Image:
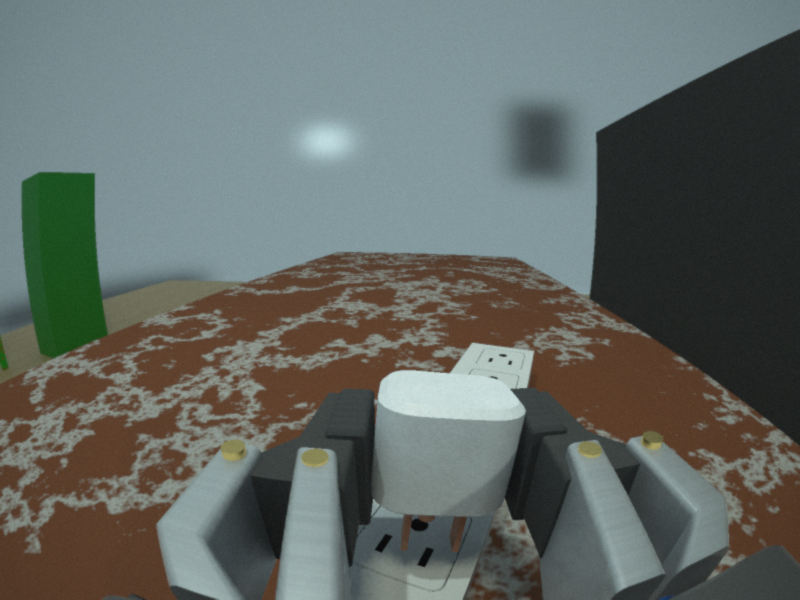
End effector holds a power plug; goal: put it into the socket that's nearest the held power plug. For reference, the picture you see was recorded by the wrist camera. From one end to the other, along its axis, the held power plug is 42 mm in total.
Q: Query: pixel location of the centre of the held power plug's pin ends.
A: (427, 531)
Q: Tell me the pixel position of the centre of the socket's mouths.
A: (411, 538)
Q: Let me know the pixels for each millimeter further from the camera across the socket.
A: 2.5
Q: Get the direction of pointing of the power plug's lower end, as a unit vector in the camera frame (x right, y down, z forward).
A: [-0.09, 0.99, 0.09]
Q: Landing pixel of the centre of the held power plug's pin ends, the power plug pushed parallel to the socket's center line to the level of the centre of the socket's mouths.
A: (425, 548)
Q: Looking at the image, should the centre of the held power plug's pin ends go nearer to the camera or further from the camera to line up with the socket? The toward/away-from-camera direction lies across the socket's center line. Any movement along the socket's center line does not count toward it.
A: Further
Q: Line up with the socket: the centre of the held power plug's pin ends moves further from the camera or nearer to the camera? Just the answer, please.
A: Further
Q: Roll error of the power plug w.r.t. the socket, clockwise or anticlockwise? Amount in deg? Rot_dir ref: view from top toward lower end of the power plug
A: 23° anticlockwise
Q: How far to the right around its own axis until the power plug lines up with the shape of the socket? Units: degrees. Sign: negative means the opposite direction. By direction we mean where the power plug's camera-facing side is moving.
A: -23
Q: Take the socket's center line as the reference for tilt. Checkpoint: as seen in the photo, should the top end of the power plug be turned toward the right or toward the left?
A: left
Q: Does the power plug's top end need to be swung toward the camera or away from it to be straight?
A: The top end needs to be swung toward the camera.
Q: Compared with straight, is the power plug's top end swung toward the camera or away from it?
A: The top end is swung away from the camera.
